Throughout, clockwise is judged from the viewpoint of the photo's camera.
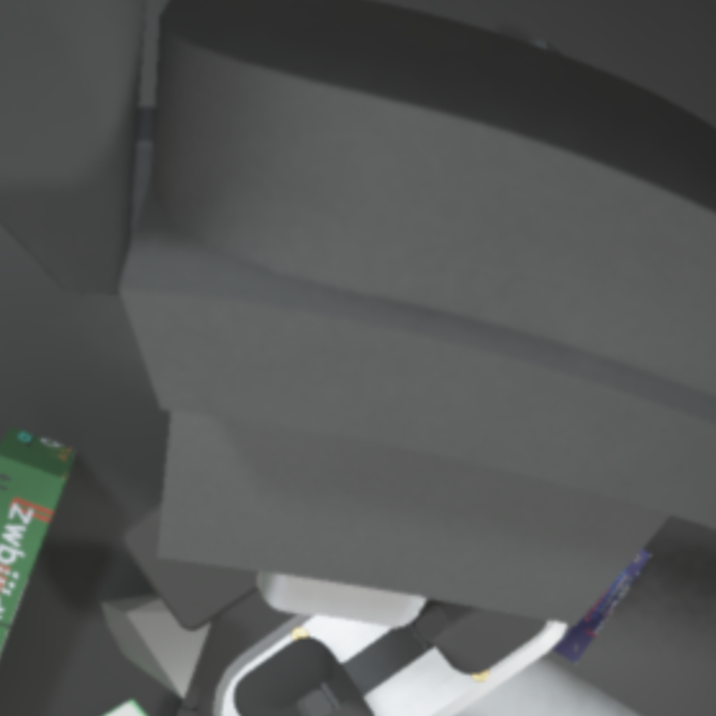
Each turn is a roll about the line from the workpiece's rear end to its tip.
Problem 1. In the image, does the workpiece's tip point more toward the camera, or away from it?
away
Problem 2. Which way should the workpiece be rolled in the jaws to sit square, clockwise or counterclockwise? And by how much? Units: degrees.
counterclockwise, 6°
